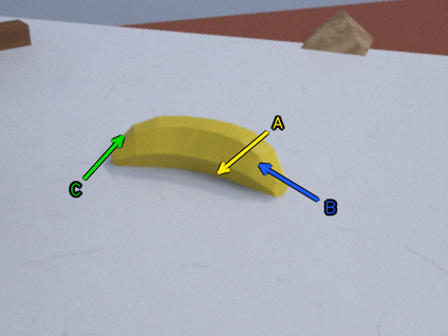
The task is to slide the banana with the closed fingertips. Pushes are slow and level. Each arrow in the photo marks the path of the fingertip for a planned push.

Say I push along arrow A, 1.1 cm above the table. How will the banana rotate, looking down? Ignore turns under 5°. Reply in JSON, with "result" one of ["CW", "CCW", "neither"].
{"result": "CW"}
